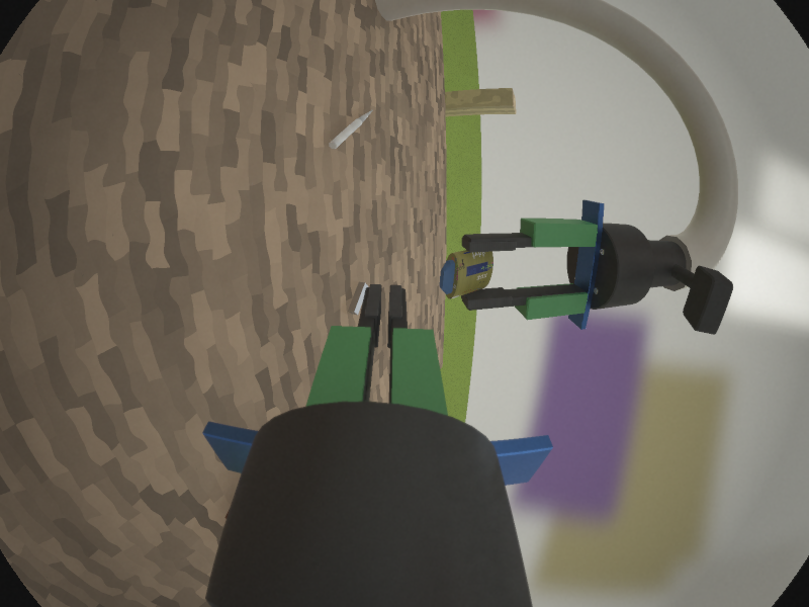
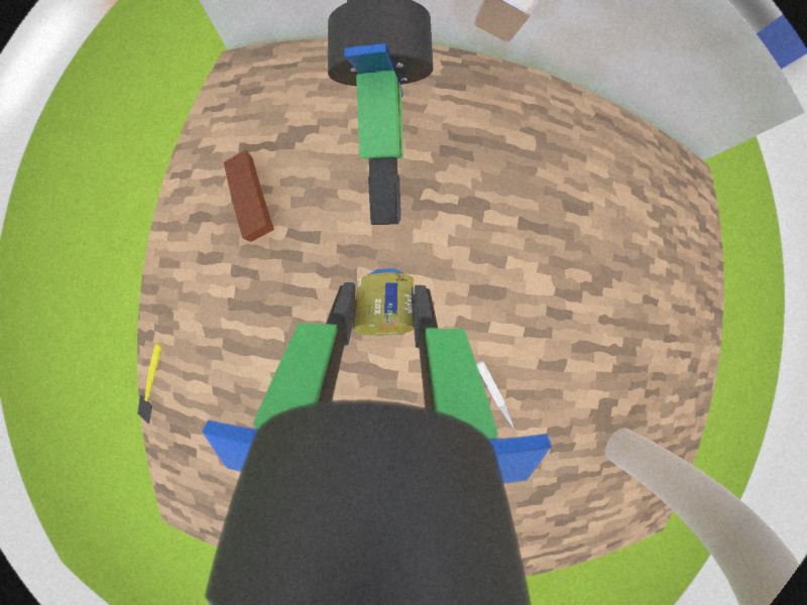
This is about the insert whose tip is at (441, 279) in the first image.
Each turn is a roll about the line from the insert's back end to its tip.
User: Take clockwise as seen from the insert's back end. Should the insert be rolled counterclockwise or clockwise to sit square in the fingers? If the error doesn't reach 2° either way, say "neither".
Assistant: clockwise
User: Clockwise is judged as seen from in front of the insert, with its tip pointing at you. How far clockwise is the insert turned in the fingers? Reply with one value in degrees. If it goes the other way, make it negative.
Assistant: 9
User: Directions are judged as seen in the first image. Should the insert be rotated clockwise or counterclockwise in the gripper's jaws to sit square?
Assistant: counterclockwise
